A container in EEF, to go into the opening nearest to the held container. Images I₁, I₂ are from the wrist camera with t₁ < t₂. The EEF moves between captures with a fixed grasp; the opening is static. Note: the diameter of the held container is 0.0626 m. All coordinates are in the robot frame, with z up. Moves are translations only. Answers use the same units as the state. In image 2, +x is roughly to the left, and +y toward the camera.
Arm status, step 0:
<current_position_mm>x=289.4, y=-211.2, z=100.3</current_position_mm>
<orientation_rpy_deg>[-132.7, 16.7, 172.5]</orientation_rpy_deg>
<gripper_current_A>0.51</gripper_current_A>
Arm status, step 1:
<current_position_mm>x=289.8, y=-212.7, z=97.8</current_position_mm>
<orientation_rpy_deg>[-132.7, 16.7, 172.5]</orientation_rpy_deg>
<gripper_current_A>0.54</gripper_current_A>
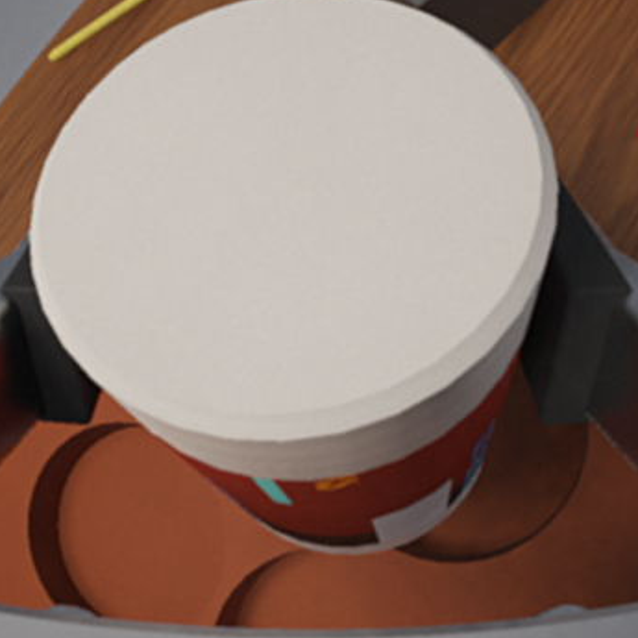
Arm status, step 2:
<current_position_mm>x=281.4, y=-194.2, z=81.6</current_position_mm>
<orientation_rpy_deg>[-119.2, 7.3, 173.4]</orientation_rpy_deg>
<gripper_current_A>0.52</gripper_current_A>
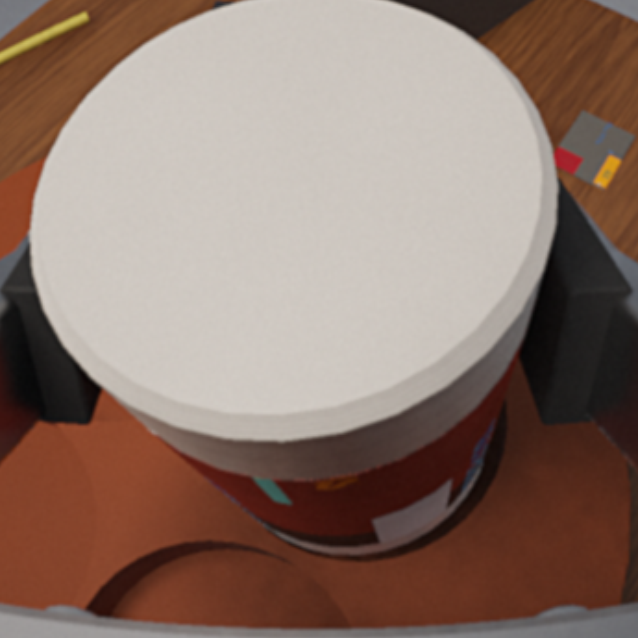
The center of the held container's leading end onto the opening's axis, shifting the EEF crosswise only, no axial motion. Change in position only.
x=-2.1, y=-1.7, z=0.0
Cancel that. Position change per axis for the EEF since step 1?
x=-8.4, y=18.5, z=-16.2
